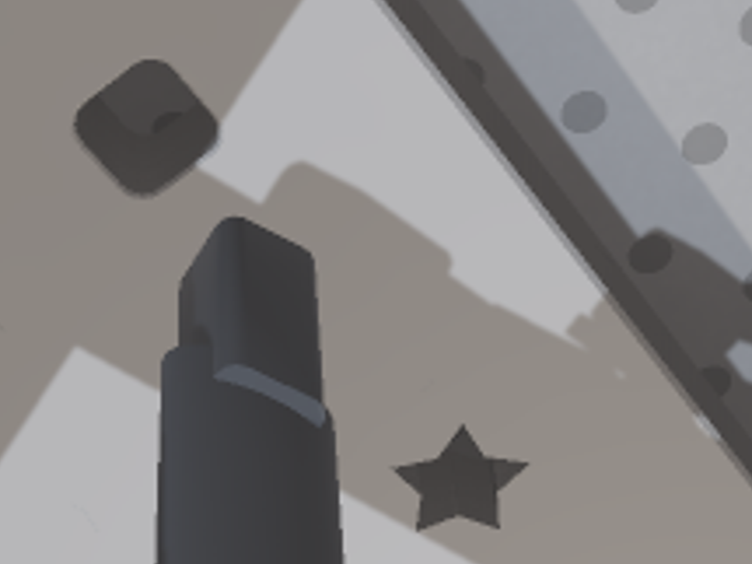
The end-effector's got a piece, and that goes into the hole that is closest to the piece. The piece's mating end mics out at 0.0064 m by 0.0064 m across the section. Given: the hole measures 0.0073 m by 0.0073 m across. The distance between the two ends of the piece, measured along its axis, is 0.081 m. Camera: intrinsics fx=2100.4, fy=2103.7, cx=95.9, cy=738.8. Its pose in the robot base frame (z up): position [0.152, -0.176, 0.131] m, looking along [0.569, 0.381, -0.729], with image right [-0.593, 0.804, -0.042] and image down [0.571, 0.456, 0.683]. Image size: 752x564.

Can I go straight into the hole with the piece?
No. Turn the piece 22° clockwise, as seen from its rear end. Move the piece 6.0 mm to the left and 2.8 mm nearer to the camera. Then push it straight in.
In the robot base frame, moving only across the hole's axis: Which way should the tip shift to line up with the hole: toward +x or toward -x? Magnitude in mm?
+x, 1.4 mm
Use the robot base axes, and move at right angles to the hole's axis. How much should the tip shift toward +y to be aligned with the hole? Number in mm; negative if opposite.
-6.5
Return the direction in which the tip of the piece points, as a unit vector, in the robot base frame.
[0.00, 0.00, -1.00]
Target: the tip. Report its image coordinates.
(246, 274)
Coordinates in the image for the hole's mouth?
(146, 129)
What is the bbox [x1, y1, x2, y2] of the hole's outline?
[62, 49, 230, 205]
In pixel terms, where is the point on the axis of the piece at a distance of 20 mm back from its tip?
(250, 480)
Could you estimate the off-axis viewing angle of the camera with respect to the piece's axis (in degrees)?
31°
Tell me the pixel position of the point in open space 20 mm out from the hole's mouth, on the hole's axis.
(137, 305)
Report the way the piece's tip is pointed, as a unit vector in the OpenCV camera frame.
[0.04, -0.68, 0.73]
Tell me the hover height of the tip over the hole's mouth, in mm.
12.0 mm
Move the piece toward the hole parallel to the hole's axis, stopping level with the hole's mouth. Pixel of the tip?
(244, 172)
